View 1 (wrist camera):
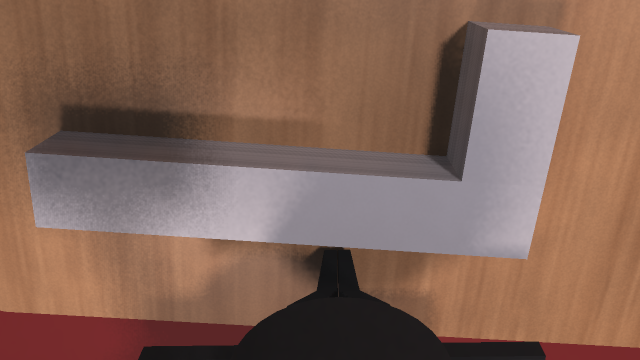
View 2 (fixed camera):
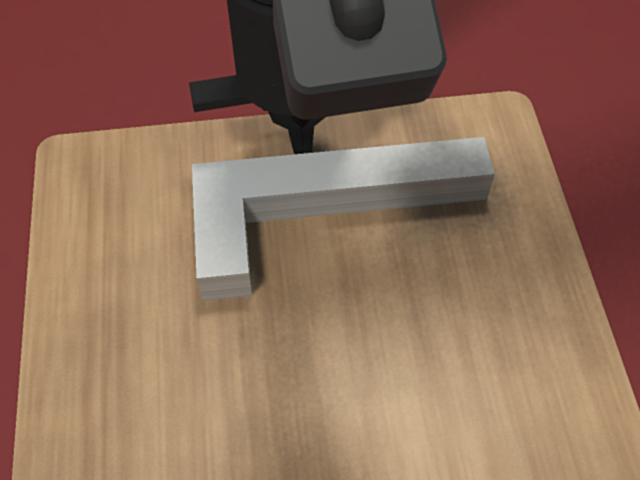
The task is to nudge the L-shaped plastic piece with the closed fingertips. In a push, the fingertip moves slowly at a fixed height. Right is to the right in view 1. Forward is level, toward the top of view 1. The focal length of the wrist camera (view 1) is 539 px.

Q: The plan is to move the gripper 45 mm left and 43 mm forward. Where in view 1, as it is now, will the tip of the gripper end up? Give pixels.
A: [192, 144]

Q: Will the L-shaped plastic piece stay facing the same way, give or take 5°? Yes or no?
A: No

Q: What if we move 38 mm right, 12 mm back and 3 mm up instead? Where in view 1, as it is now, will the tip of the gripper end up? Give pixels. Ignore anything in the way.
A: [452, 307]

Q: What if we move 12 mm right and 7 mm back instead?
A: [372, 287]
